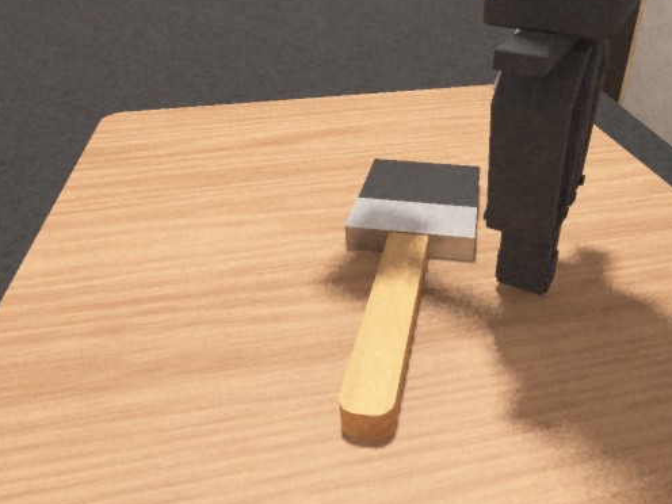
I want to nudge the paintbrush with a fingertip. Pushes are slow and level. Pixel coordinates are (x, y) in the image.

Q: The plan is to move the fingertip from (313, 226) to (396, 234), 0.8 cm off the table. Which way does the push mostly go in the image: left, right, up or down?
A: right

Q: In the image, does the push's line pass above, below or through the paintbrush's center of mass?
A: Through it

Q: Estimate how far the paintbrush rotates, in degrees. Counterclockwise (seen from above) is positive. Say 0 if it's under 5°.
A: 0
